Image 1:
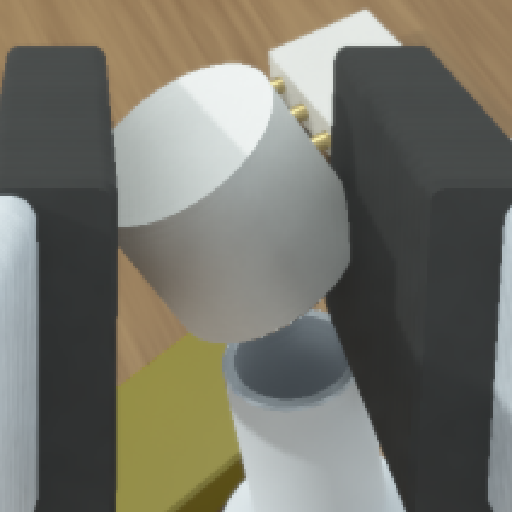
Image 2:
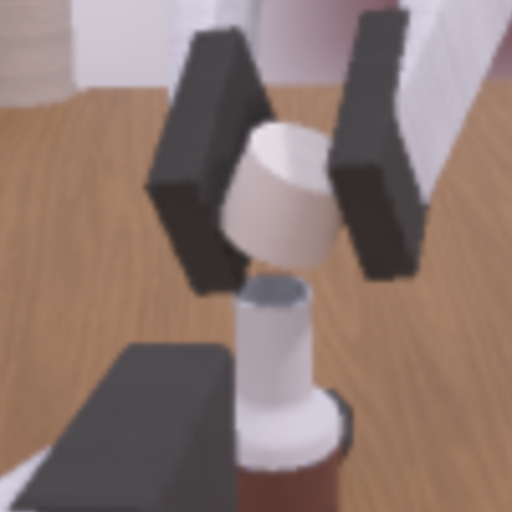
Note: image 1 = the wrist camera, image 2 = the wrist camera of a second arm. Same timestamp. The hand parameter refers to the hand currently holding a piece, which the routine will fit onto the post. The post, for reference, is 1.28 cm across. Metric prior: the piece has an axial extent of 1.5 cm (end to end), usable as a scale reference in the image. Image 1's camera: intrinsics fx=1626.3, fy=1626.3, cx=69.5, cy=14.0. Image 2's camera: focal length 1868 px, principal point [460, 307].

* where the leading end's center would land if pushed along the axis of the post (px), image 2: [275, 293]
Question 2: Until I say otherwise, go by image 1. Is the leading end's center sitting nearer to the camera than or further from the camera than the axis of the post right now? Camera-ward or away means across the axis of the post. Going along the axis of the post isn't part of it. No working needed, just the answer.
further
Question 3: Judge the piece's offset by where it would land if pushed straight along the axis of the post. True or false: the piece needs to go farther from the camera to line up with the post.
False
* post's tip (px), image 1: [291, 356]
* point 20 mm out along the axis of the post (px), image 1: [258, 183]
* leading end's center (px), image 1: [267, 261]
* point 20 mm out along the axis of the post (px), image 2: [271, 178]
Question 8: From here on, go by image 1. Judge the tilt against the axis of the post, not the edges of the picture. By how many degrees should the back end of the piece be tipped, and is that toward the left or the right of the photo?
22°, toward the right.
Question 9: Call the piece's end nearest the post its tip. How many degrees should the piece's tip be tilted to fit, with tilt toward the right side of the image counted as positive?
-22°
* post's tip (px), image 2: [273, 290]
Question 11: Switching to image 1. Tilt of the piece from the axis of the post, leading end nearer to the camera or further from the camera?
nearer
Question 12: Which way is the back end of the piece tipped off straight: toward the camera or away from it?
The back end is tipped away from the camera.
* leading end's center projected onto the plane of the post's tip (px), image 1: [284, 349]
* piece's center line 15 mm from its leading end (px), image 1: [176, 143]
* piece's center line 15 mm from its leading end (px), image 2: [307, 158]
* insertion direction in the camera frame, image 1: [0.21, 0.83, 0.52]
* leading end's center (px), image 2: [274, 234]
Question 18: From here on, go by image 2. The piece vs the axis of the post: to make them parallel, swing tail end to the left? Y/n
yes
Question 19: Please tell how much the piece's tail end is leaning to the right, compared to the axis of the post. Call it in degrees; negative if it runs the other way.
20
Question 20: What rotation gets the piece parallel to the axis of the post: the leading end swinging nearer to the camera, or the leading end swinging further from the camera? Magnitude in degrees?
nearer, 7 deg
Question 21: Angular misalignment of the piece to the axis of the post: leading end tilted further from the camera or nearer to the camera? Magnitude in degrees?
further, 7 deg
